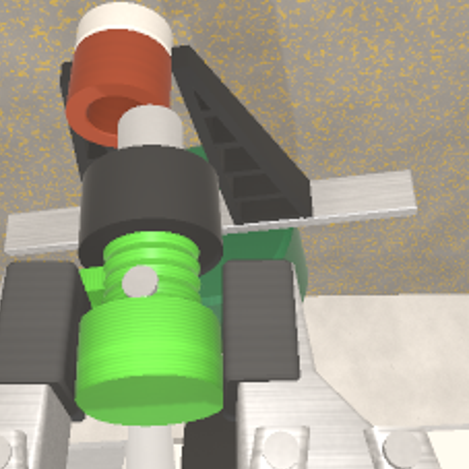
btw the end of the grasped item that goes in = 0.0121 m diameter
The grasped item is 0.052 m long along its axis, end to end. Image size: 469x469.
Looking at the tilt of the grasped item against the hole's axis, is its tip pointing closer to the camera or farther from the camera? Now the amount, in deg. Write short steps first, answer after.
If it were straight, the grasped item would be seen about 52° from end-on
It's seen about 51° from end-on
Its rear end leans 52 - 51 = 1° closer to the camera, so its tip points farther from the camera
So: 1 degree farther
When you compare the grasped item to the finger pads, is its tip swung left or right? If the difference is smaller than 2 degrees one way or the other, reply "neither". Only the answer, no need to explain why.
left
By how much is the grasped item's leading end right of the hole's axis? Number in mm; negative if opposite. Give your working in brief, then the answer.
Tip at [150, 124], hole at [118, 117]
Gap along the axis ≈ 8.7 mm
Pushed straight in, it lands at [152, 89]
Its miss has a component of 32.3 px right
Scale that way ≈ 5.0 px/mm
Offset = 32.3 / 5.0 = 6.5 mm
So: 6.5
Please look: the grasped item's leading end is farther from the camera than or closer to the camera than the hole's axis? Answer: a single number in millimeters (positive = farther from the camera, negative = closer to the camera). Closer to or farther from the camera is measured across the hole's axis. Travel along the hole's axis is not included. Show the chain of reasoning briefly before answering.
Tip at [150, 124], hole at [118, 117]
Gap along the axis ≈ 8.7 mm
Pushed straight in, it lands at [152, 89]
Its miss has a component of 31.2 px closer to the camera
Scale that way ≈ 3.15 px/mm
Offset = 31.2 / 3.15 = 9.9 mm
So: -9.9
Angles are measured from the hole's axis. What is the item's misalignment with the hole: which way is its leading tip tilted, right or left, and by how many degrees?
Left, 3 degrees
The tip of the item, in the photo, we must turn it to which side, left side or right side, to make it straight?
right
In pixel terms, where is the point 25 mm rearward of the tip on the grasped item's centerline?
[151, 240]
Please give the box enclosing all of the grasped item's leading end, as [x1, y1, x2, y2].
[120, 104, 180, 142]
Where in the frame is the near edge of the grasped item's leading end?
[152, 104]
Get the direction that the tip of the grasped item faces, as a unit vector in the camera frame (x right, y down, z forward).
[-0.07, -0.82, 0.57]
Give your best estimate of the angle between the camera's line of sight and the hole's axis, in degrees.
52
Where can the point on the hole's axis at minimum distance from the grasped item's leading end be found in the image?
[114, 151]
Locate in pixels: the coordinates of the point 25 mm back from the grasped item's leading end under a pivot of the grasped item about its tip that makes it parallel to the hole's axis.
[143, 240]
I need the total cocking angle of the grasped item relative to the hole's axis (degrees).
3
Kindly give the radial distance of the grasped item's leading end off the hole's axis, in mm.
11.8
